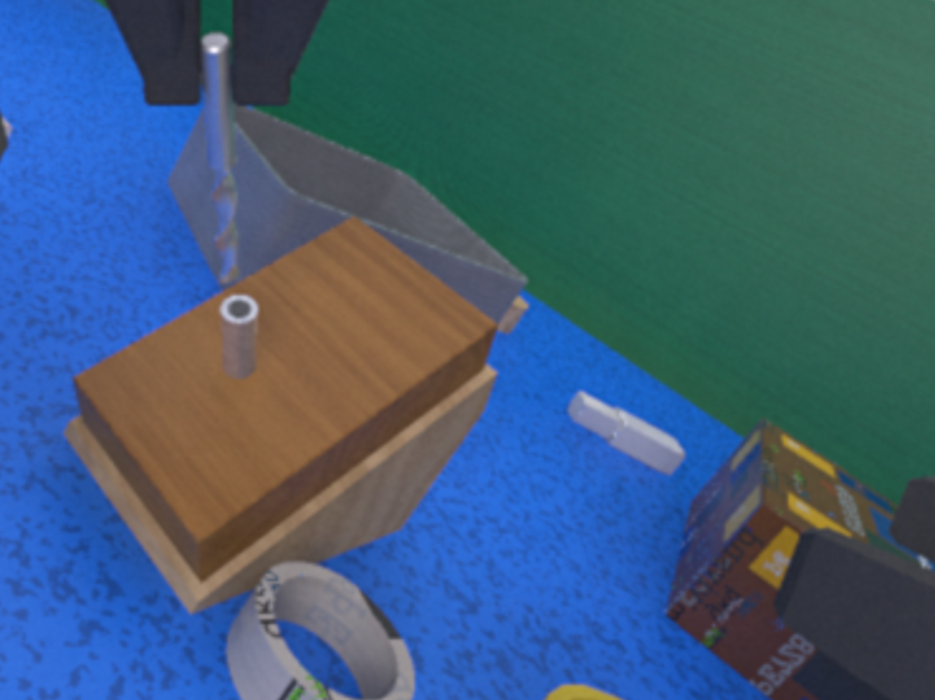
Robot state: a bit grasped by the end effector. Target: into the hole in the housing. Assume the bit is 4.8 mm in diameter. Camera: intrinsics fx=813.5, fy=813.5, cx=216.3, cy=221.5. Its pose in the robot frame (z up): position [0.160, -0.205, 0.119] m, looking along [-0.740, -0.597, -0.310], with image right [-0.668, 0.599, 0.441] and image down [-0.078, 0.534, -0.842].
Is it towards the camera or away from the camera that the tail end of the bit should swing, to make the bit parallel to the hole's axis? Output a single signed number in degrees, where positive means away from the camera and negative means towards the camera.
2
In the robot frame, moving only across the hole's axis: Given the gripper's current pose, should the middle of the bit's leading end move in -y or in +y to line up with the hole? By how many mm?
+y, 1.1 mm
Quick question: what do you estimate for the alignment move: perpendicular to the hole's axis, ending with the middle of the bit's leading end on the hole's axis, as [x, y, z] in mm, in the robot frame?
[-1.5, 1.1, 1.0]
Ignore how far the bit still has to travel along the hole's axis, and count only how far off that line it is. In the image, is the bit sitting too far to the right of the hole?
No
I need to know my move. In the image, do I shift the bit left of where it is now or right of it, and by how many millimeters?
Right of it, 2.1 mm
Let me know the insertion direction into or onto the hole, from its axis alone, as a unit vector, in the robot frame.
[-0.57, 0.00, -0.82]
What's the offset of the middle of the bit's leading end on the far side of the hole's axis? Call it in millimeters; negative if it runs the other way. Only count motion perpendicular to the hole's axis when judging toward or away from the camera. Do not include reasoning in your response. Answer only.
-0.2
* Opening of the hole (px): (239, 308)
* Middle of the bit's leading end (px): (228, 277)
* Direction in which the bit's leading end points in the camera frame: [0.05, 0.70, 0.71]
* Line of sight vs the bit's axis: 41 degrees
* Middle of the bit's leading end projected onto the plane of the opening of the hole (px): (229, 309)
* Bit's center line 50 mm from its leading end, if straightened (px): (224, 60)
